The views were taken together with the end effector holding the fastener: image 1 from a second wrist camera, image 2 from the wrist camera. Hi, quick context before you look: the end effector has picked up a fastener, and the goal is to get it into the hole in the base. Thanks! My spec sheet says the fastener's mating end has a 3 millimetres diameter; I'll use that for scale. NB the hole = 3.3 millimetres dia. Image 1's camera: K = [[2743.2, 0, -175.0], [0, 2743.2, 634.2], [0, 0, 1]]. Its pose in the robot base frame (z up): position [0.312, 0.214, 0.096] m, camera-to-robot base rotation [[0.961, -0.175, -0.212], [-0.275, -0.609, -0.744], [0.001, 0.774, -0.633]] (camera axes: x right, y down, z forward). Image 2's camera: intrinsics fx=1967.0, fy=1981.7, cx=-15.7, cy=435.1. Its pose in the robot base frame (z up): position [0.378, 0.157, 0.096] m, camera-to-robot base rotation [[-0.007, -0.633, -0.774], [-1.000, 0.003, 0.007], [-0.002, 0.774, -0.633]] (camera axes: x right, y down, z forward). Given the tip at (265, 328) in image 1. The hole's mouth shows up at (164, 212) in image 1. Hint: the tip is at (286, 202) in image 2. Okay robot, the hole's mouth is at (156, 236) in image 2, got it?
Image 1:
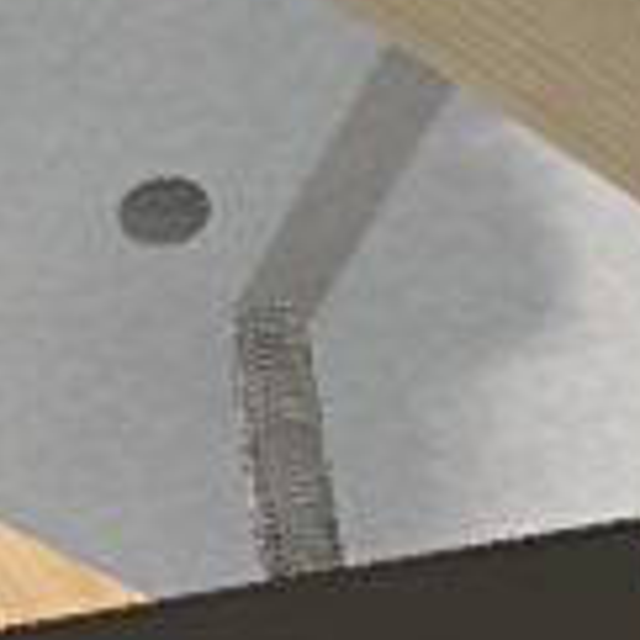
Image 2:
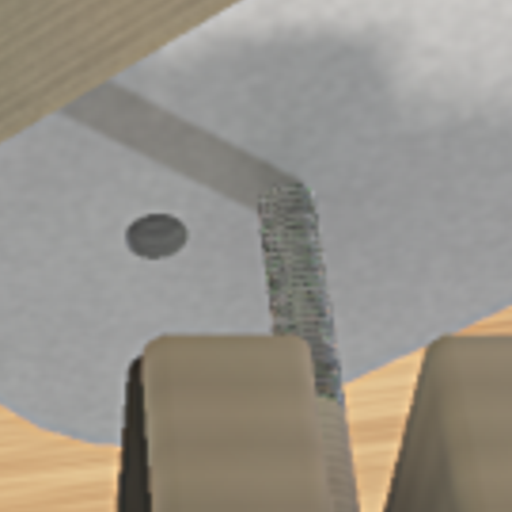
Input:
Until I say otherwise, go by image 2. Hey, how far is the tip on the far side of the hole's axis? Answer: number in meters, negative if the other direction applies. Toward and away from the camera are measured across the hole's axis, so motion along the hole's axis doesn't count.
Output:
-0.0015

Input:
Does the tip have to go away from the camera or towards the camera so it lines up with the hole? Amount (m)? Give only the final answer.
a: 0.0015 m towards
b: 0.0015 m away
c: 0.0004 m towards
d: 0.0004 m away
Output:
b

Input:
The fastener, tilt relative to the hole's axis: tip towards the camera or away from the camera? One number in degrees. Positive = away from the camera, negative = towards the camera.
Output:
0

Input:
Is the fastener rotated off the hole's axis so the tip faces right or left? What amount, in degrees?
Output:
0°

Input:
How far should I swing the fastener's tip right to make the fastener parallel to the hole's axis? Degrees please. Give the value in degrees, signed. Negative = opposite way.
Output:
0

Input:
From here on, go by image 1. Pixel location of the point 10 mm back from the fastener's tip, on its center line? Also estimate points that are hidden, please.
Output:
(296, 534)

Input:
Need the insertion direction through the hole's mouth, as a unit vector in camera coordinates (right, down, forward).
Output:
[0.00, -0.77, 0.63]

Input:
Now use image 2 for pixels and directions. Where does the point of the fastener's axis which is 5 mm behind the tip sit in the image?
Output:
(296, 274)

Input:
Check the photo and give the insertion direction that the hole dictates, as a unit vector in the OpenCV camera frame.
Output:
[0.00, -0.77, 0.63]

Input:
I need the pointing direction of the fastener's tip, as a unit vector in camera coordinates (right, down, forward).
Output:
[0.01, -0.77, 0.64]

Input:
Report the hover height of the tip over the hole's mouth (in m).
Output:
0.0002

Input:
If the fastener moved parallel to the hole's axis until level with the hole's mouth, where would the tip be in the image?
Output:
(286, 200)

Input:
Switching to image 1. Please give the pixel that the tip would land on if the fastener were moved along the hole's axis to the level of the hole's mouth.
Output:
(265, 325)

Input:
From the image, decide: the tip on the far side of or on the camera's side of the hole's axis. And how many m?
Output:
0.0062 m to the far side
